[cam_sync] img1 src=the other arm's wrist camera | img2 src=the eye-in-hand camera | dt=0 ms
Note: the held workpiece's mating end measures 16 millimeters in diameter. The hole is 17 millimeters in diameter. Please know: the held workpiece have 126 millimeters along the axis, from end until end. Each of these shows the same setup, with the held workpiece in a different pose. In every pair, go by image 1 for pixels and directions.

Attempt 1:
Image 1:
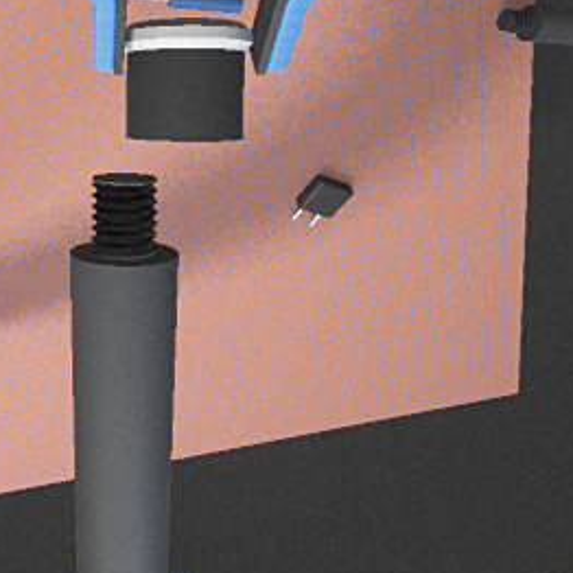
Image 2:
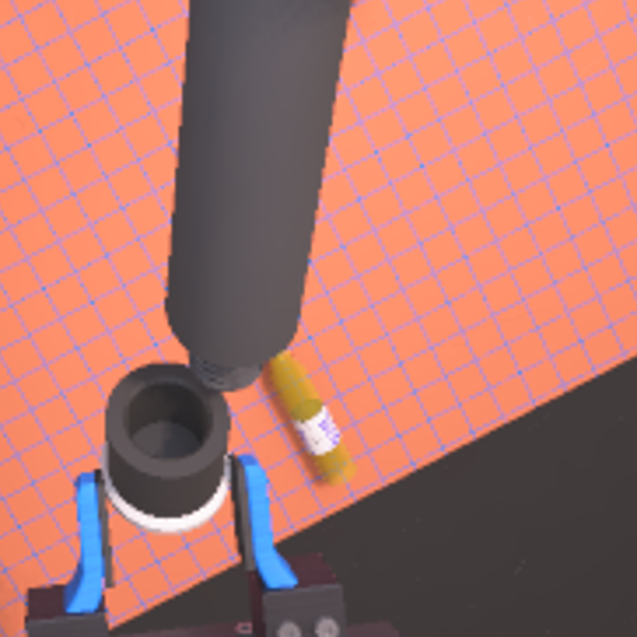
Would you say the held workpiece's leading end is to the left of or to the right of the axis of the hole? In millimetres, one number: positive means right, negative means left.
-13.4
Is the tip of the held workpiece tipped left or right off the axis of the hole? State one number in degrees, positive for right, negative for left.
0.0
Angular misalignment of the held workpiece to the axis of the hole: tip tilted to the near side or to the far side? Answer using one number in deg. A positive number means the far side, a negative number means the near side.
0.0
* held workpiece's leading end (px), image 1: (124, 176)
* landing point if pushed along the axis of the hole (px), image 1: (124, 136)

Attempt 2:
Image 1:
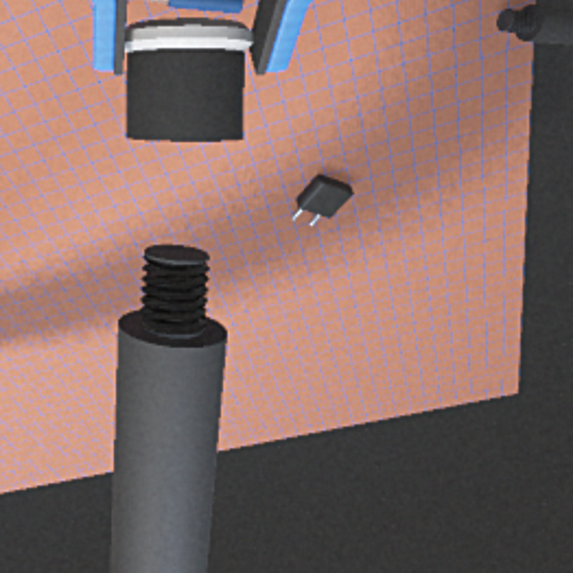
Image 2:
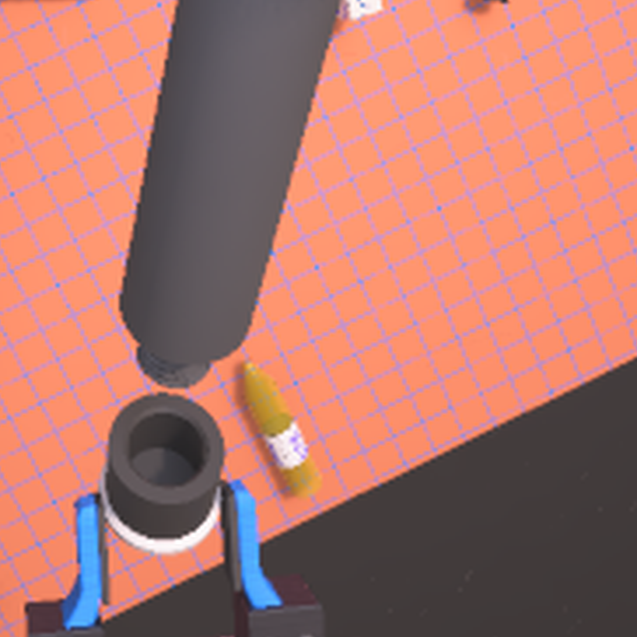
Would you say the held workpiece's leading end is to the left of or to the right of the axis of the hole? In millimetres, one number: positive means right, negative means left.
-1.4
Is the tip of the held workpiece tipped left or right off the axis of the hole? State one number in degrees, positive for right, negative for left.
2.7
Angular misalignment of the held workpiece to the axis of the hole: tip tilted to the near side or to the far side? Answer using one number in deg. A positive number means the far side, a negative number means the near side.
0.9
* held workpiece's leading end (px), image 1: (176, 251)
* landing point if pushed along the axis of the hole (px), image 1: (177, 136)

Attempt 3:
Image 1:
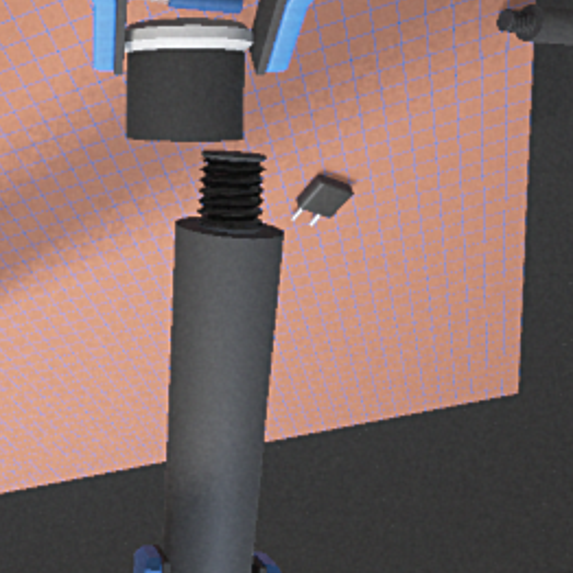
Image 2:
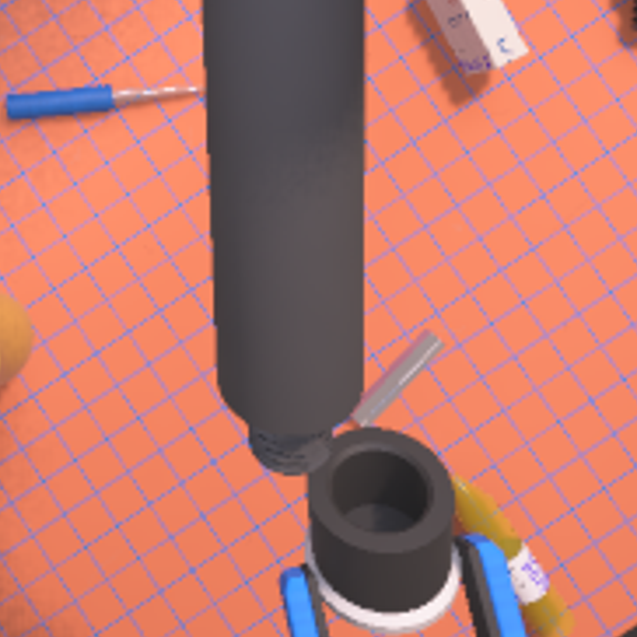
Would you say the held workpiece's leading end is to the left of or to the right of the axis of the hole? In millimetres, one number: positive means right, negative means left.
11.4
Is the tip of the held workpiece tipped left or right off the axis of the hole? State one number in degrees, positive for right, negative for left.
2.9
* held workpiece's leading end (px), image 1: (233, 152)
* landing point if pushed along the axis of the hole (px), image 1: (233, 136)

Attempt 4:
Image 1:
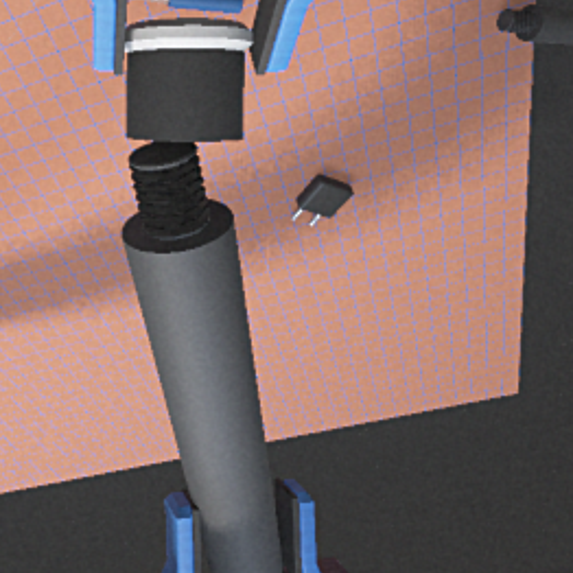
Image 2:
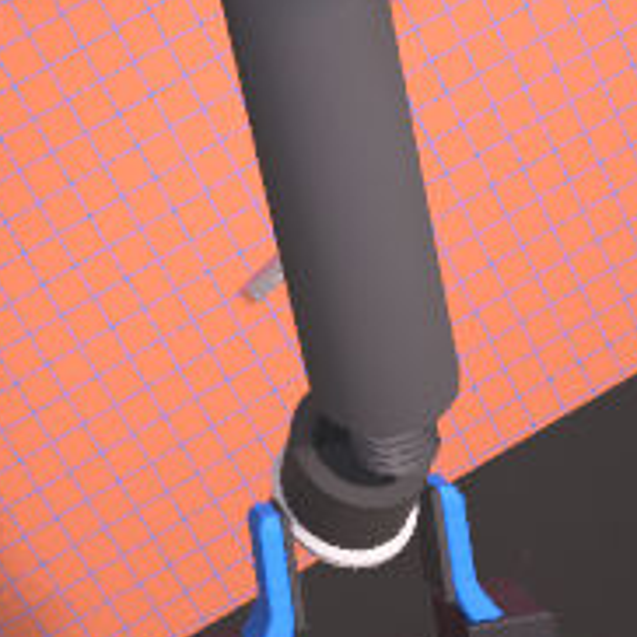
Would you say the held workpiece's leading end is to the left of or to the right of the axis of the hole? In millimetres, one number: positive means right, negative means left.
-4.8
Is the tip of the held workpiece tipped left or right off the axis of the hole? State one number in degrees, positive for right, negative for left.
-10.9
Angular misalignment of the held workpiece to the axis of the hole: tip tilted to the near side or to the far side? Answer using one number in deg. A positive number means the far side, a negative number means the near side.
-16.7
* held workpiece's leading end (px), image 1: (161, 150)
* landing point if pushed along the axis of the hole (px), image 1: (161, 138)

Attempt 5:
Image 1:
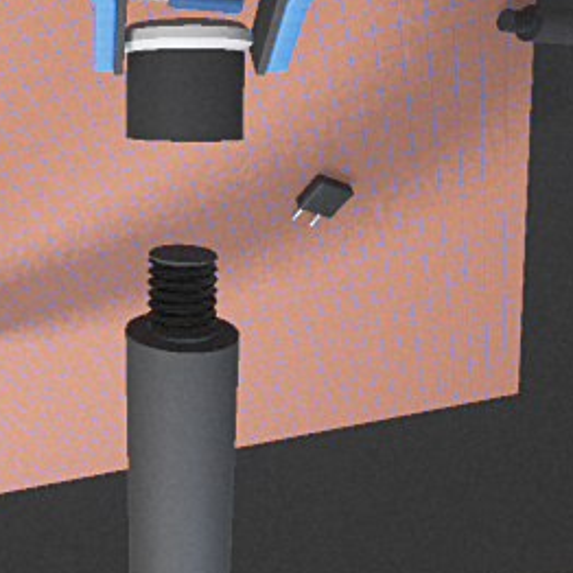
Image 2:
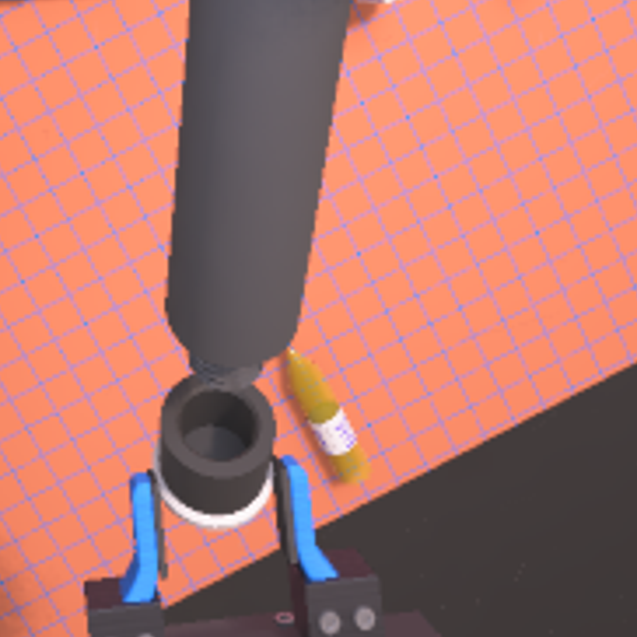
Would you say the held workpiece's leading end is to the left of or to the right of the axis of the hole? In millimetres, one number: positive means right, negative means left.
0.0
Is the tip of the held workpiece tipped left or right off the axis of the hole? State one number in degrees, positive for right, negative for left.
0.0
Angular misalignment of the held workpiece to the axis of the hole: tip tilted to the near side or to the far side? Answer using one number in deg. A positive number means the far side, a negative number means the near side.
0.0
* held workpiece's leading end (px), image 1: (182, 251)
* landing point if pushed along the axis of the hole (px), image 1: (183, 138)

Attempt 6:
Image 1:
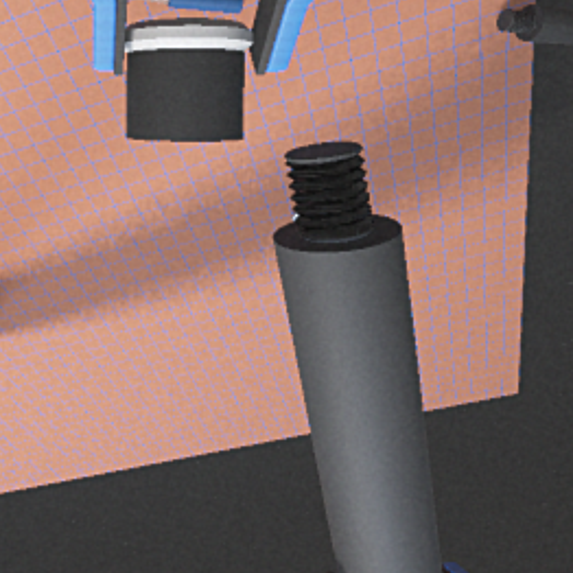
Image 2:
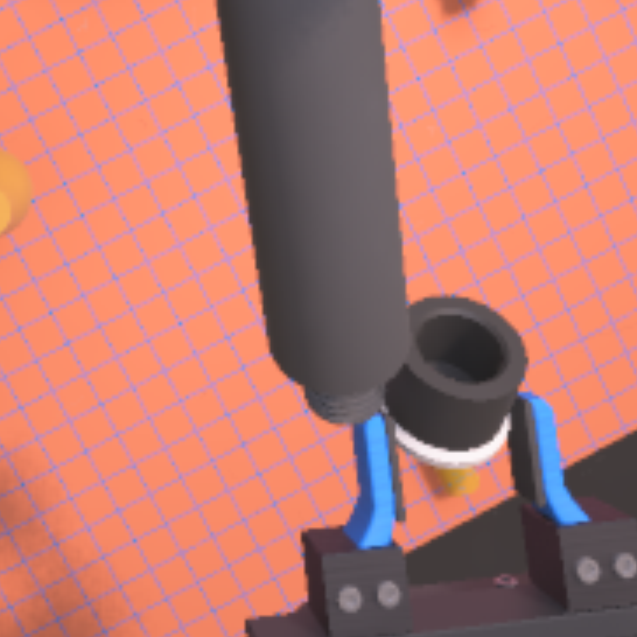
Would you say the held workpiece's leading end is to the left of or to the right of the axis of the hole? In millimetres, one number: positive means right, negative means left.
28.9
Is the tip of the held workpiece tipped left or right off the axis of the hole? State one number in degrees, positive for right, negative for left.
-10.1
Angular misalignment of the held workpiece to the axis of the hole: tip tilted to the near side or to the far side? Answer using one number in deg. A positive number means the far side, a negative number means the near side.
-6.2
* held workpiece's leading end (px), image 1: (321, 148)
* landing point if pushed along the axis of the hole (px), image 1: (322, 141)
